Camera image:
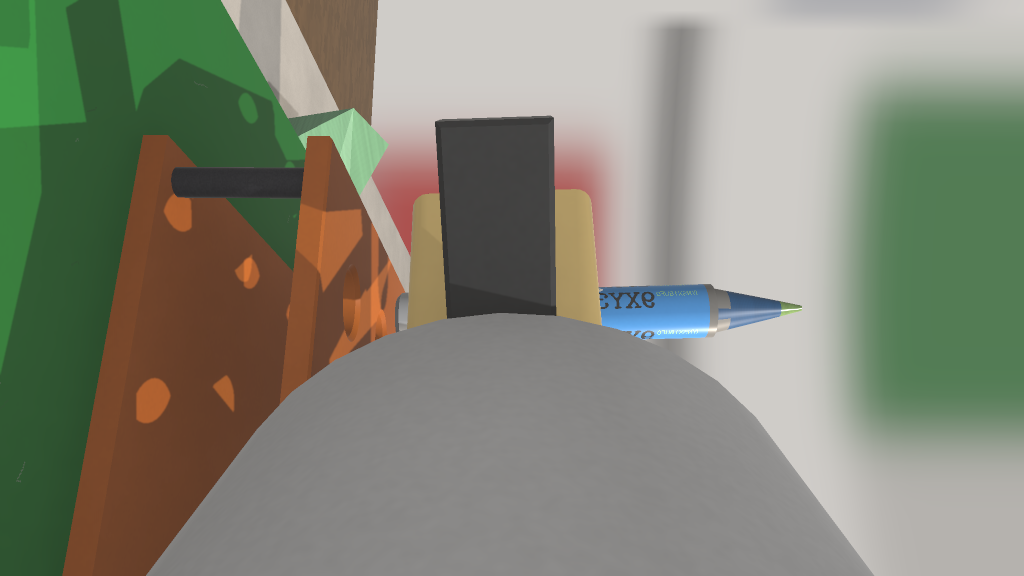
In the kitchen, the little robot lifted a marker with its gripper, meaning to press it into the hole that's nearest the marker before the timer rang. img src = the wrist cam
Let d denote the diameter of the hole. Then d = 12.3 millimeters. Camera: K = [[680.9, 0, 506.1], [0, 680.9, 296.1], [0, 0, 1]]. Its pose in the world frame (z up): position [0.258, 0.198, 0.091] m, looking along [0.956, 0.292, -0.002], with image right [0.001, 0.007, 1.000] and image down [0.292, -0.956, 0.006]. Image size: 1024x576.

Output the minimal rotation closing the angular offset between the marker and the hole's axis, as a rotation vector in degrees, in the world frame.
[2, 1, 0]
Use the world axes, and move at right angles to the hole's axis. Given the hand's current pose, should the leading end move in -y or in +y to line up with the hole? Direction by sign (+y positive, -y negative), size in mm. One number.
-5.0
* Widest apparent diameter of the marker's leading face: 44 px
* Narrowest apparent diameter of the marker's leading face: 8 px
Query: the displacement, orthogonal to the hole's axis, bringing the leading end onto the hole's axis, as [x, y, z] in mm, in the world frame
[-0.4, -5.0, 0.0]
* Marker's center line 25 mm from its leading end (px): (510, 316)
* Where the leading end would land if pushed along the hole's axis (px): (382, 319)
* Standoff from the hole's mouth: 3.6 mm
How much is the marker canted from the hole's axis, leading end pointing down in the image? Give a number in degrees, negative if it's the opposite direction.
2
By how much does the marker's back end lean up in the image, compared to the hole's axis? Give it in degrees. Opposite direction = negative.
2
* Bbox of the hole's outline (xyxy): [375, 313, 386, 368]
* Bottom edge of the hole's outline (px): (380, 368)
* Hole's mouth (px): (381, 340)
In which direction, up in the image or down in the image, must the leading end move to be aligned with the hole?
Down
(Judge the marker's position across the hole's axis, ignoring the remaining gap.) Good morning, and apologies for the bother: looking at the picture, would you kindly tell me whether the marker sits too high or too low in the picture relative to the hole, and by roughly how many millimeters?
Too high, by 4.8 mm
